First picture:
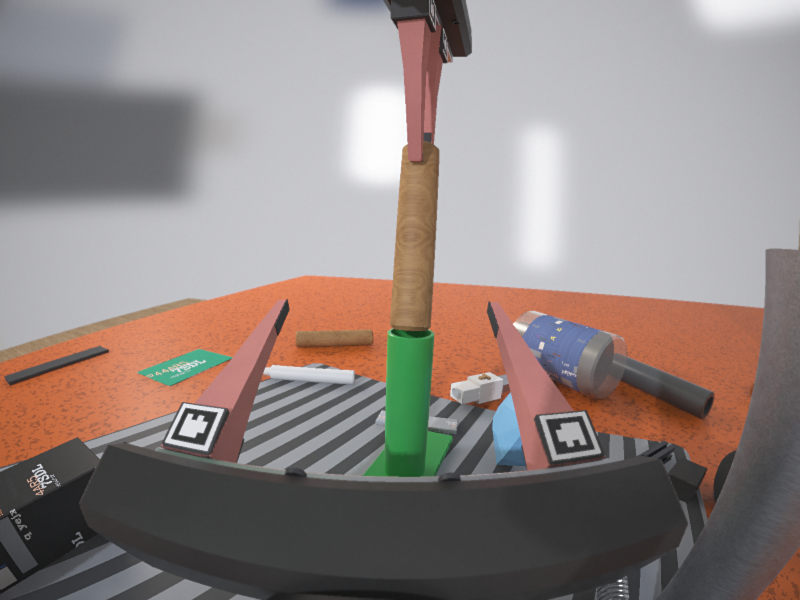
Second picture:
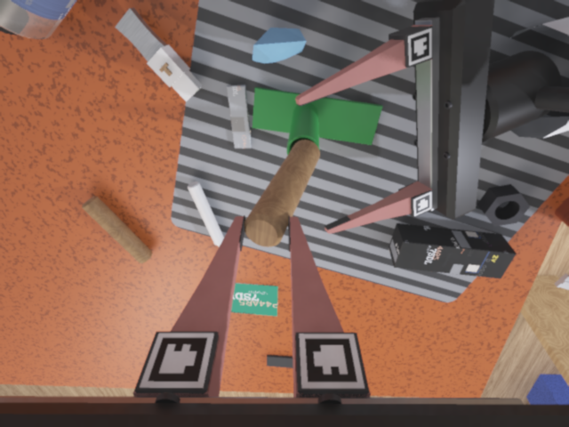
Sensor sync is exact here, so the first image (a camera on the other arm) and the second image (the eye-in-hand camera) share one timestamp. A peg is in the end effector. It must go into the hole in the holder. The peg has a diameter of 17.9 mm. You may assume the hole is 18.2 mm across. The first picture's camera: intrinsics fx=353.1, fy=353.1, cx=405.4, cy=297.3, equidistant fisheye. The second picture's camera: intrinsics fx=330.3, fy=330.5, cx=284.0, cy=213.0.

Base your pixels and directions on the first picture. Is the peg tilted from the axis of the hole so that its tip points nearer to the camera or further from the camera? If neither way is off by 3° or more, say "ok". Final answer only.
Nearer
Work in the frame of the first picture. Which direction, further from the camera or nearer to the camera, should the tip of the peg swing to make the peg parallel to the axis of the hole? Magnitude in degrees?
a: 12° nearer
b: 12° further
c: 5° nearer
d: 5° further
b
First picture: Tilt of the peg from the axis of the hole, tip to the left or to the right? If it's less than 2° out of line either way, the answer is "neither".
neither
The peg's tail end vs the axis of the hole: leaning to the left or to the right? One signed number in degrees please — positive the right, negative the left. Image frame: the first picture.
1
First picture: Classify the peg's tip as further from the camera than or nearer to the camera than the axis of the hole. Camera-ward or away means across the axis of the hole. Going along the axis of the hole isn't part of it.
Nearer
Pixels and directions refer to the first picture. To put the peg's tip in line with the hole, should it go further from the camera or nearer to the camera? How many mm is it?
2 mm further
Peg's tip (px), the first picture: (410, 329)
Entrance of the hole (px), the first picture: (411, 332)
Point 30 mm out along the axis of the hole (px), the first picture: (414, 264)
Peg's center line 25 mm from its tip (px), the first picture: (413, 273)
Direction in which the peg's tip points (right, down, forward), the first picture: [-0.06, 1.00, -0.04]
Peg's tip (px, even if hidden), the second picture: (306, 152)
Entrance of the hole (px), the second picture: (302, 151)
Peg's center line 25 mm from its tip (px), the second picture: (296, 169)
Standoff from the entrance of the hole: 2 mm
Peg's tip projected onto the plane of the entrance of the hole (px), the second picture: (306, 151)
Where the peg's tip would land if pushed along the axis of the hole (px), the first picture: (409, 333)
